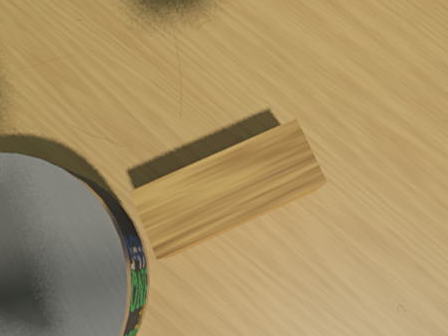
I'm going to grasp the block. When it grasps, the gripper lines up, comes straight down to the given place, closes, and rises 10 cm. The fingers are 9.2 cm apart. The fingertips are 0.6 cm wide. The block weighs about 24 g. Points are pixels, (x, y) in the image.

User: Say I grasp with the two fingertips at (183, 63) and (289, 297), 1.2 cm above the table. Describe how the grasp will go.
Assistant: It's held firmly, and lifts cleanly.
